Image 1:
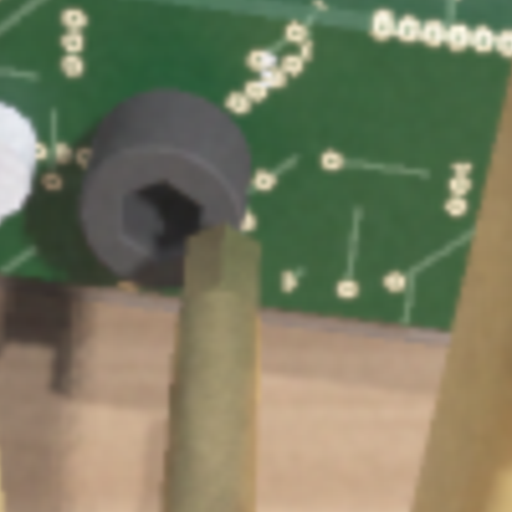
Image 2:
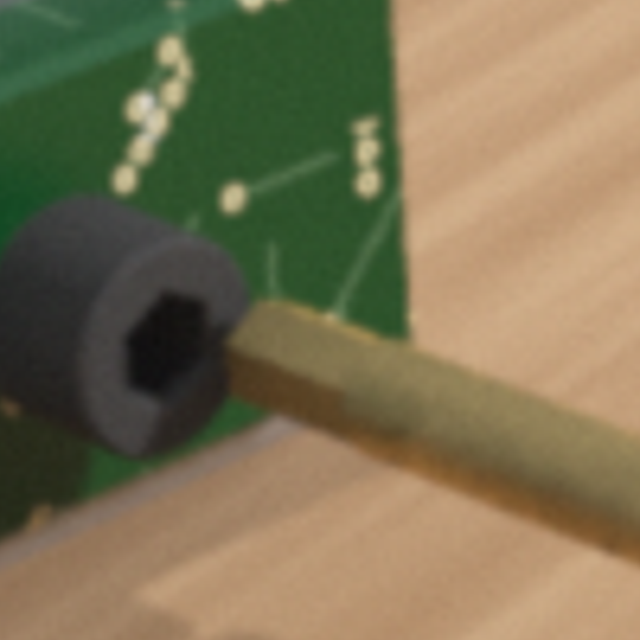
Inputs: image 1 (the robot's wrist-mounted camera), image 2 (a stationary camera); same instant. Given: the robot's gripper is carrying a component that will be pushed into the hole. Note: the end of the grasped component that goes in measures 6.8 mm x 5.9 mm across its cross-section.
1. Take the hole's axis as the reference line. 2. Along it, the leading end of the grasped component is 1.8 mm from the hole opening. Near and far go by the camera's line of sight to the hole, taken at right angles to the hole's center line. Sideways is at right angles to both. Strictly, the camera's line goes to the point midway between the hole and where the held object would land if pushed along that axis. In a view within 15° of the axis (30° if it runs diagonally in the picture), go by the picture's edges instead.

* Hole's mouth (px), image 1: [160, 222]
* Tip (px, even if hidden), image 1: [222, 256]
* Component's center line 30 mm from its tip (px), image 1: [209, 487]
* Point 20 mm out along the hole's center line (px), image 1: [133, 365]
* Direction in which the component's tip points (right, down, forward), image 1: [-0.02, -0.72, 0.70]
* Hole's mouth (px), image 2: [169, 350]
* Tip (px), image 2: [259, 349]
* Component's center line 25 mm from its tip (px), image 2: [579, 476]
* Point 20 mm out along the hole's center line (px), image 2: [407, 457]
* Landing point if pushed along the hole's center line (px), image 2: [238, 340]
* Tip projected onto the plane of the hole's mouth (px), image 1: [224, 244]
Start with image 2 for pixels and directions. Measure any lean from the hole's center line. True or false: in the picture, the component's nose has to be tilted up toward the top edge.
True
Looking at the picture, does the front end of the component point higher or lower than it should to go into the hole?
lower
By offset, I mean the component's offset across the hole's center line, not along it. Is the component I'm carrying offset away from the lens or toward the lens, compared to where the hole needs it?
It's offset away from the lens.
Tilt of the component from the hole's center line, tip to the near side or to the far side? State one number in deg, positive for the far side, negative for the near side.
-2
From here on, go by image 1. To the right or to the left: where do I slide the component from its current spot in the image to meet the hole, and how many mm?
To the left, 5.4 mm
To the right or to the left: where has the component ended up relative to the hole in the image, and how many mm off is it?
To the right, 5.4 mm
